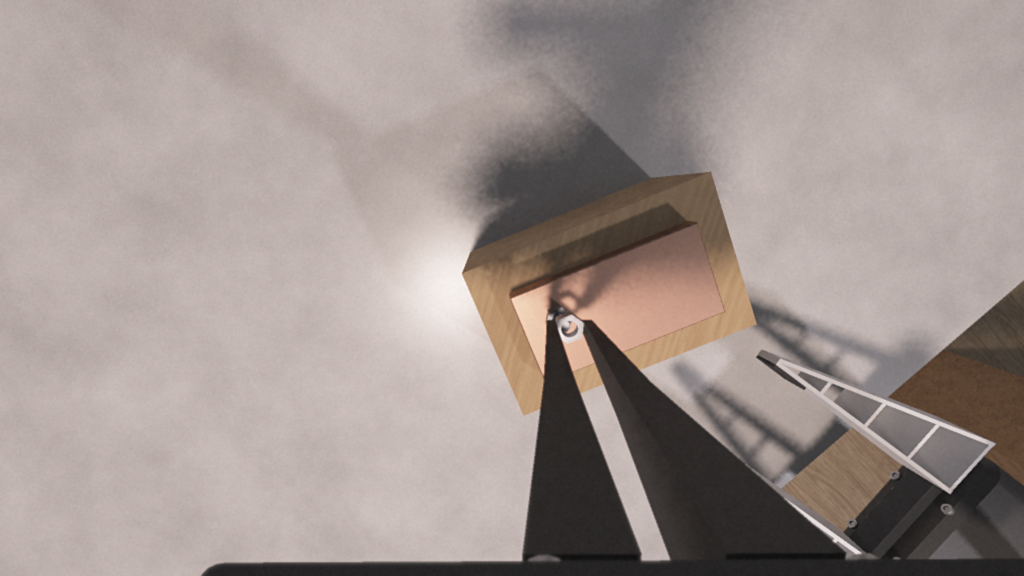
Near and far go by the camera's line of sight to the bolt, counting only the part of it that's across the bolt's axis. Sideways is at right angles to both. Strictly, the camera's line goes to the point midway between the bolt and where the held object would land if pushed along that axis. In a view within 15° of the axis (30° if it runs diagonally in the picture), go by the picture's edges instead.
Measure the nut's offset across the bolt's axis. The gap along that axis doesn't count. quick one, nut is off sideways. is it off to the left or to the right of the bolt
to the right
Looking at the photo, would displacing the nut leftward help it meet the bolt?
Yes
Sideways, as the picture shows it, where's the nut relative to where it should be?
Too far right
